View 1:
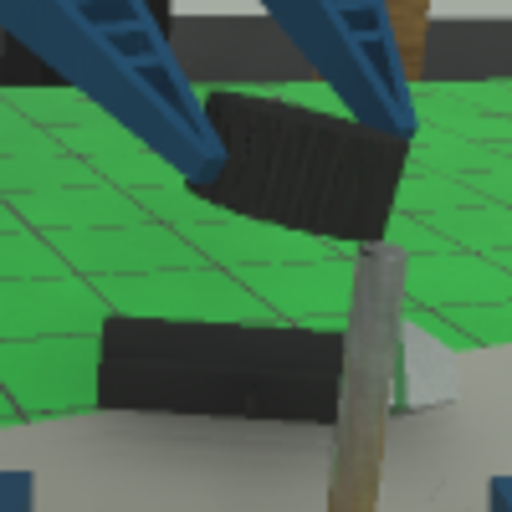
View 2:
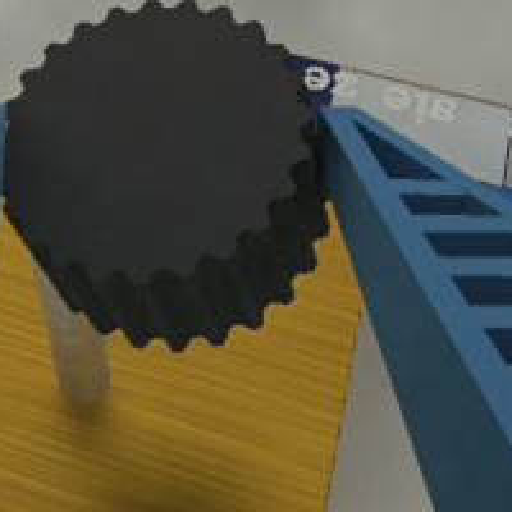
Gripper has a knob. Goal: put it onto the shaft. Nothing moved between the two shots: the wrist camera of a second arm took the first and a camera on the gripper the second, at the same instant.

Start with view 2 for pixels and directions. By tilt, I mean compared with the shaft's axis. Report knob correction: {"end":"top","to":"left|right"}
{"end":"top","to":"right"}
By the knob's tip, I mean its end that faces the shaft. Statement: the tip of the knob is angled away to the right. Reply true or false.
true
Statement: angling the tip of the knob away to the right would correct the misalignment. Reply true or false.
false
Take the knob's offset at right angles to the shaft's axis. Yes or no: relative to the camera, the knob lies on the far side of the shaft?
No
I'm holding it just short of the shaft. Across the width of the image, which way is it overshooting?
To the right.
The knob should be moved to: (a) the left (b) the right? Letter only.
a
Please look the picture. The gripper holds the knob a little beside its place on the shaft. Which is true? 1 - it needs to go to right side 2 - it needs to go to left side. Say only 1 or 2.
2
